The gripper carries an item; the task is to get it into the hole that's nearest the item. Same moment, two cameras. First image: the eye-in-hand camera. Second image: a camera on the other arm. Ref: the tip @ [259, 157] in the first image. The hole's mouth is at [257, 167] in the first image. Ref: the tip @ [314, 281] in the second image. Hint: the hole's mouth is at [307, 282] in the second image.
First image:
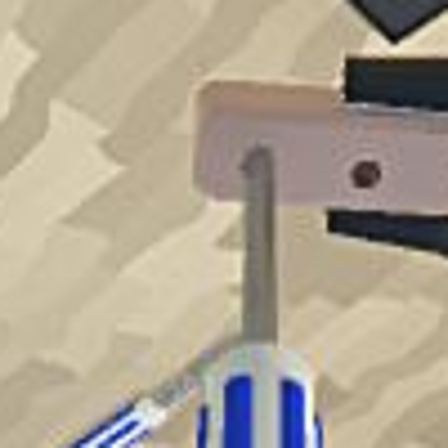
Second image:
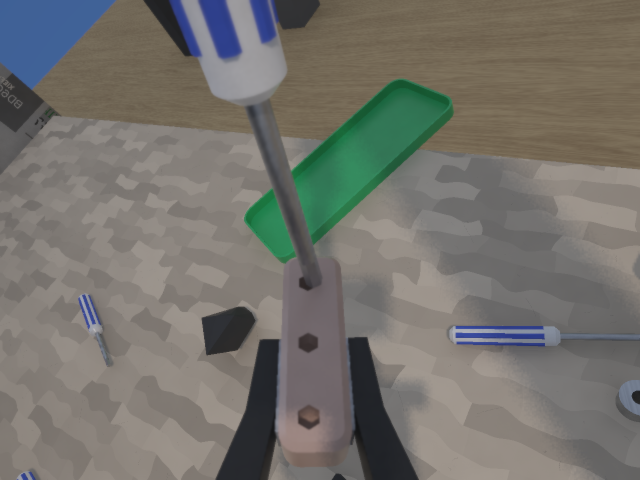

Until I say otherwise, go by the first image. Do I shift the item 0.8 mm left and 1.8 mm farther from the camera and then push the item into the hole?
No. Swing the item's tail end 7° right and 9° closer to the camera, pivoting on its tip. Roll it 8° counterclockwise, as seen from its tail end. Then make that move, and guide it straight in.
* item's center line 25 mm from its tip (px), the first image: [259, 242]
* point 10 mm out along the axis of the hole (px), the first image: [263, 189]
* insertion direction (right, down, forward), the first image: [-0.09, -0.36, 0.93]
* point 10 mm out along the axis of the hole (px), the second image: [306, 260]
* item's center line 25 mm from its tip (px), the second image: [293, 216]
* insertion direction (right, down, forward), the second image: [0.01, 0.63, 0.78]
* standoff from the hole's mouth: 0.5 mm
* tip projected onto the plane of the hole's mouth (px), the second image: [314, 282]
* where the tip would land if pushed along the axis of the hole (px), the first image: [259, 156]
